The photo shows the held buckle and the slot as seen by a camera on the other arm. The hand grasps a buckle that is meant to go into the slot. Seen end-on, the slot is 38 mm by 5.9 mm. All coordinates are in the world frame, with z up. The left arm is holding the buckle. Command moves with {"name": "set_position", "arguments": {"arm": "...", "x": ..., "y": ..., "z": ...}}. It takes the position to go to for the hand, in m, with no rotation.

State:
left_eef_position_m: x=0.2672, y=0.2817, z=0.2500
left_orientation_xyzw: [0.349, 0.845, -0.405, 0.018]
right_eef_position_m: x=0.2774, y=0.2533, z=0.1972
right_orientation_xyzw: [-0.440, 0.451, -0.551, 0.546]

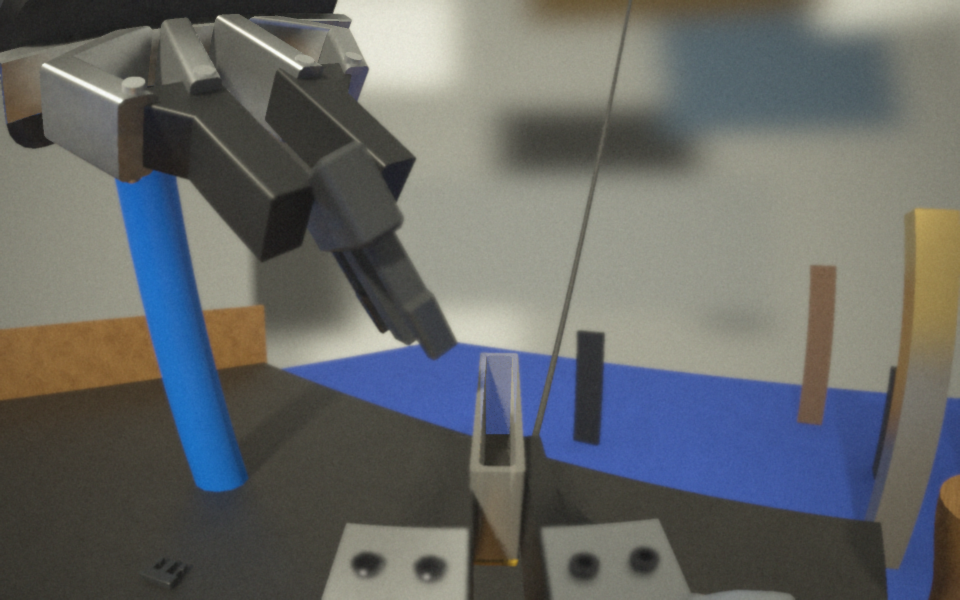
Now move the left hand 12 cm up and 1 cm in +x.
{"name": "set_position", "arguments": {"arm": "left", "x": 0.2772, "y": 0.2817, "z": 0.3700}}
